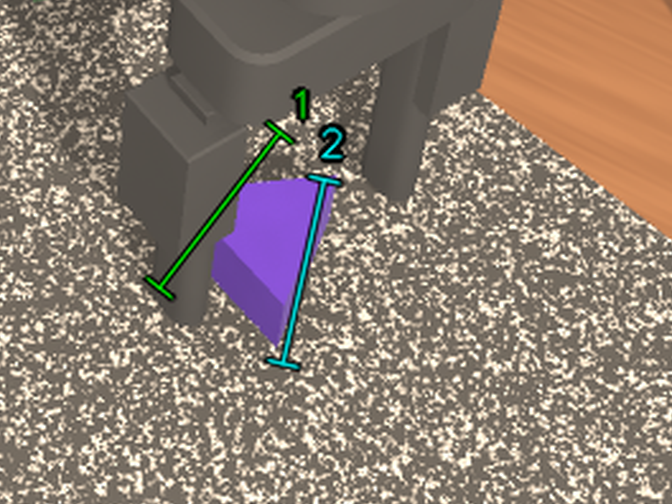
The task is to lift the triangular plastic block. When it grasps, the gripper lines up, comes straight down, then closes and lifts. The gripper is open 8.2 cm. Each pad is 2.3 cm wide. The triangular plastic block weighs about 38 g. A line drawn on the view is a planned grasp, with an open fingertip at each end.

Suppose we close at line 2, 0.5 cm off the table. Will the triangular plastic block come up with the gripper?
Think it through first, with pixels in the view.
Open fingertips: (282, 363) and (324, 179)
Way in: clear.
The fingers overlap it by 2.2 cm from their tips.
Width at the pads: 5.9 cm
Once gripped, the pads press on it head-on.
Weight: about 38 g
Center of mass: (262, 244), 1.4 cm horizontally from the middle of where it's gripped
The pads can hold that.
Answer: Yes
